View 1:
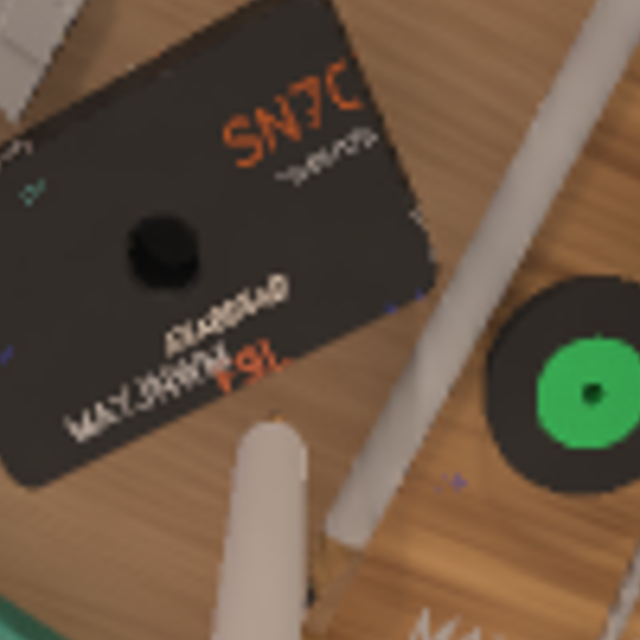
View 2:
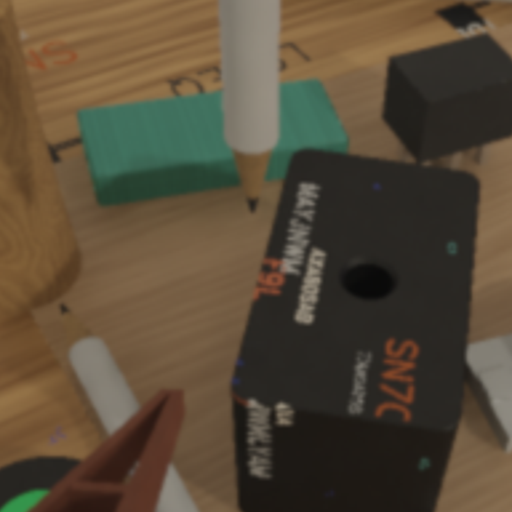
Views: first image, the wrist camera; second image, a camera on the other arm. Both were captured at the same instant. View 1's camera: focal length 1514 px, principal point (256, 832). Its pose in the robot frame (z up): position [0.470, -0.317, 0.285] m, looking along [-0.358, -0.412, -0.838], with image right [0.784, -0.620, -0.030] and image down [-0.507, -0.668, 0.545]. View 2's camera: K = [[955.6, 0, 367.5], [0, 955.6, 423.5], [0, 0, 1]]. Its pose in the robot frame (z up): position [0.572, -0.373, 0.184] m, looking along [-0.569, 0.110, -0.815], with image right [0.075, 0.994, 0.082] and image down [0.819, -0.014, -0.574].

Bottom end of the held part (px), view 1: (274, 415)
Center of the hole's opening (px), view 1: (163, 258)
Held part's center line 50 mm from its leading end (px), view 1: (265, 533)
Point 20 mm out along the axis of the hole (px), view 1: (153, 287)
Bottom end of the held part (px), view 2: (252, 211)
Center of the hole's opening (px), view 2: (368, 278)
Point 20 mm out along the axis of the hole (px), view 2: (376, 213)
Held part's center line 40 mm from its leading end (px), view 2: (249, 38)
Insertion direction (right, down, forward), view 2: [-0.08, 0.57, 0.81]
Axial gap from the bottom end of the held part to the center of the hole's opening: 23.4 mm
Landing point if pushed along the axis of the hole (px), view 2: (254, 288)
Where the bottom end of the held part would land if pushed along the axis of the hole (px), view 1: (277, 372)
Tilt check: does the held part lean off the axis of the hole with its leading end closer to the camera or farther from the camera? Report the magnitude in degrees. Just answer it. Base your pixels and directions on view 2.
0 deg
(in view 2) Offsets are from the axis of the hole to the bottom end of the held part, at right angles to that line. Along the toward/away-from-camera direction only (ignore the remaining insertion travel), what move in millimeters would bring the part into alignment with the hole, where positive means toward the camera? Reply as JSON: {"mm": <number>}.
{"mm": -5.3}
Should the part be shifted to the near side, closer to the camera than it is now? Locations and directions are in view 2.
No
